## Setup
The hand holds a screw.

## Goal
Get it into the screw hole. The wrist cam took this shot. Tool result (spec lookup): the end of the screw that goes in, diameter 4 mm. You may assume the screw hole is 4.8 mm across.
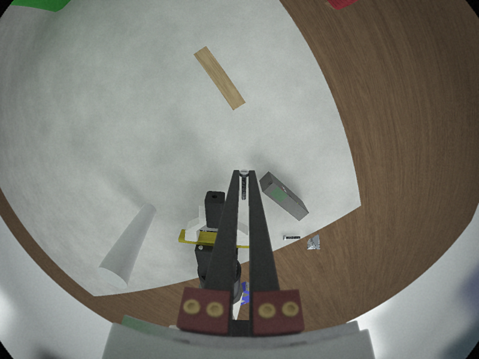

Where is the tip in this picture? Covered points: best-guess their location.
(243, 199)
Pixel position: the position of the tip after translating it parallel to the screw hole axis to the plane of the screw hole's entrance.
(243, 199)
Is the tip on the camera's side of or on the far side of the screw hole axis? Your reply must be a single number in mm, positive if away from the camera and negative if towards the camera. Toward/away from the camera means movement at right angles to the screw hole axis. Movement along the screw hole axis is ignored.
-4
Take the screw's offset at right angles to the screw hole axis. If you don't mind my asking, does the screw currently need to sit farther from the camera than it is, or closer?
farther
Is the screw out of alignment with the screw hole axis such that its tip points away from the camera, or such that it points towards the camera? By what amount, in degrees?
0 degrees
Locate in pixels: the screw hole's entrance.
(214, 196)
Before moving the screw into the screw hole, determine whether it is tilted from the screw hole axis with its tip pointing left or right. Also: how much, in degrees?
Right, 3 degrees
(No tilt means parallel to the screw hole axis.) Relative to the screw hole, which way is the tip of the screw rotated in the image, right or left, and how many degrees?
Right, 3 degrees
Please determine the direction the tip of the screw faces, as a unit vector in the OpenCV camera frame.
[0.00, 0.85, 0.53]
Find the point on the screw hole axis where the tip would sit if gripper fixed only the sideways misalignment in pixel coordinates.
(214, 195)
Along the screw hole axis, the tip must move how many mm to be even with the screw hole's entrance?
0 mm
